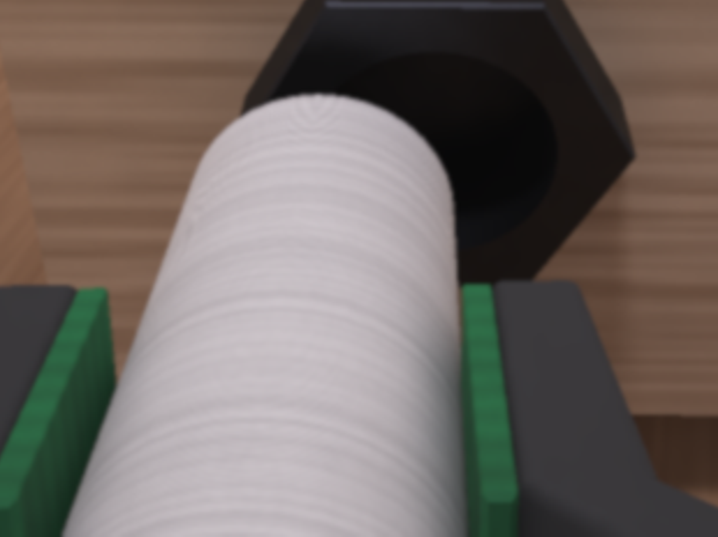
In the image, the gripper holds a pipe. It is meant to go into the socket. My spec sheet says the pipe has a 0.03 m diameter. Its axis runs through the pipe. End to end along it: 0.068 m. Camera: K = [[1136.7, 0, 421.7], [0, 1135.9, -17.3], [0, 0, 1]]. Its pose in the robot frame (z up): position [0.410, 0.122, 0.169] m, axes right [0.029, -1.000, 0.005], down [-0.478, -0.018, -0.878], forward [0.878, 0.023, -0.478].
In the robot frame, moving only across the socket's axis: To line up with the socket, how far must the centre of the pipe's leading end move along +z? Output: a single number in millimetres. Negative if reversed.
0.8
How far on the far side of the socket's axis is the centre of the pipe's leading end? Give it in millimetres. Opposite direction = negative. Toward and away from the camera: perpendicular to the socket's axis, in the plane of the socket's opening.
1.6
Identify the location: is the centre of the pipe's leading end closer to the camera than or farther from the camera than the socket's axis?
farther
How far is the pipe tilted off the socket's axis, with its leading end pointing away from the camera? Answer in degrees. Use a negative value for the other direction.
8
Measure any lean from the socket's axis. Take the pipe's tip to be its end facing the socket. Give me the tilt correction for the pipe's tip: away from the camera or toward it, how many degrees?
Toward the camera, 8°
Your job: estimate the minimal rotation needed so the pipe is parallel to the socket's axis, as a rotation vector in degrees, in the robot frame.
[0, -8, -1]
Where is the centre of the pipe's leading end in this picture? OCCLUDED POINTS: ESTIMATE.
(321, 214)
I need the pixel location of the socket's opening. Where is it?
(433, 157)
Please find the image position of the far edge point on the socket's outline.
(424, 252)
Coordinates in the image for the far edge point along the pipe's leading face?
(316, 323)
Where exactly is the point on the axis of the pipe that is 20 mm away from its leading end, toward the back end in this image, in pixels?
(305, 323)
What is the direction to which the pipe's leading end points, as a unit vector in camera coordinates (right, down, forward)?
[0.00, -0.35, 0.94]
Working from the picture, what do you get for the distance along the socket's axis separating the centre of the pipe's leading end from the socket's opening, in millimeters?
9.6
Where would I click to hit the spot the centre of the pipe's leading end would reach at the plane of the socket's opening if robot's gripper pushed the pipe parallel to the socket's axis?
(328, 162)
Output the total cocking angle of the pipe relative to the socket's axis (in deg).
8
